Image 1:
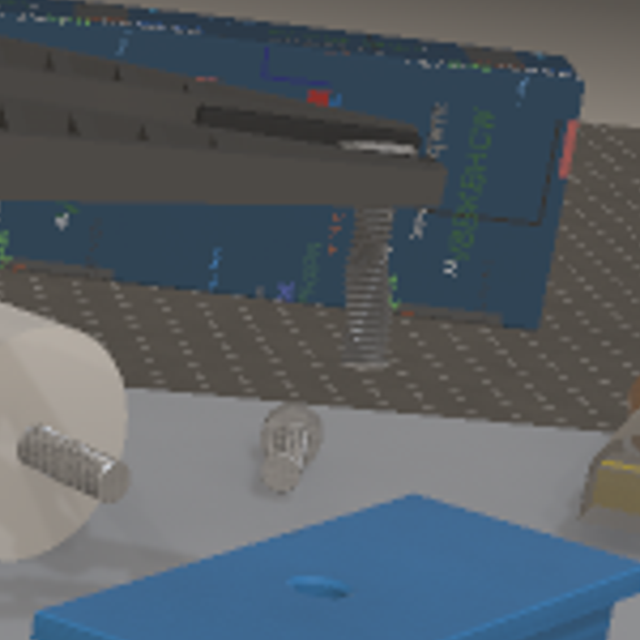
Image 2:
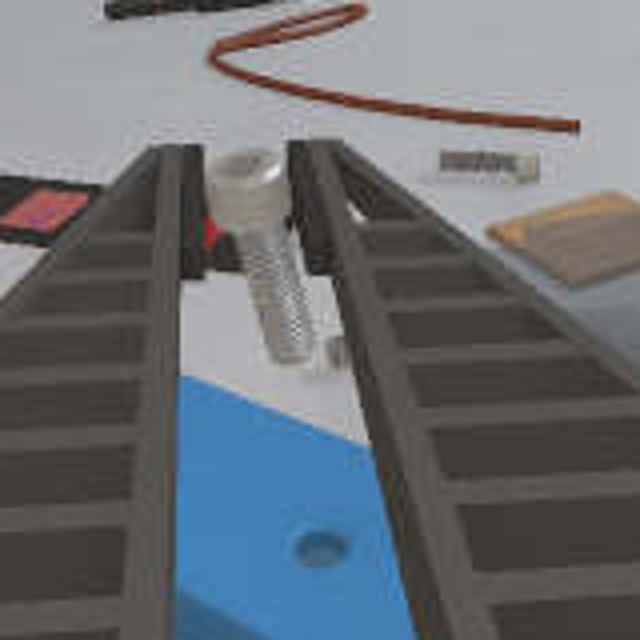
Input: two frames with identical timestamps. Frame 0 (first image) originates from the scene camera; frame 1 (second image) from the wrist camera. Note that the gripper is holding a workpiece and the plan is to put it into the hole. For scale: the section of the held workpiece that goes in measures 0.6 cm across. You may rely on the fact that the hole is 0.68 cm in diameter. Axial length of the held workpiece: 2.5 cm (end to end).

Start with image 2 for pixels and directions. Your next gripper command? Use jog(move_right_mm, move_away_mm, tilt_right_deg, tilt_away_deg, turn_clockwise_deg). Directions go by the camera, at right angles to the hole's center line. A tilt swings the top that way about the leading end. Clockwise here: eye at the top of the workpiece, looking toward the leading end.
jog(1.5, -1.0, 10, 6, 0)
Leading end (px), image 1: x=364, y=366
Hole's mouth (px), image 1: x=320, y=586
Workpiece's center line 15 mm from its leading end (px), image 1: x=370, y=236
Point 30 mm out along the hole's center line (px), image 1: x=362, y=342
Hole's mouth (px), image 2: x=319, y=544
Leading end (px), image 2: x=294, y=351
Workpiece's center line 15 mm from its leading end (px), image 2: x=264, y=245
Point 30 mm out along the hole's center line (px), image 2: x=306, y=330
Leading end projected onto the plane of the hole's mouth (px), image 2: x=306, y=539
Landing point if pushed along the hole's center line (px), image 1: x=327, y=583
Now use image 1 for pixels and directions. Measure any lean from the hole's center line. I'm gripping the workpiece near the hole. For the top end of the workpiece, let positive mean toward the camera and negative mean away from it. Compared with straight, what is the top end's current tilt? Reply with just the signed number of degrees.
-9
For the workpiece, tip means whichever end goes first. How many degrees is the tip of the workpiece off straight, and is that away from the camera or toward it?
9°, toward the camera
